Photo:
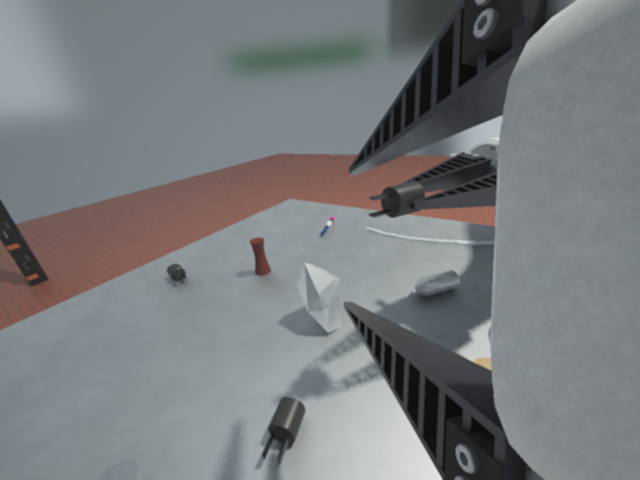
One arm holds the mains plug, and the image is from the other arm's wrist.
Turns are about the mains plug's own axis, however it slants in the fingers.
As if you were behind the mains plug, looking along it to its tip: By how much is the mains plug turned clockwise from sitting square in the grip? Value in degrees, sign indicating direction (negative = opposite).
7.9
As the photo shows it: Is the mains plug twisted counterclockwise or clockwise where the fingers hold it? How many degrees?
7.9° counterclockwise
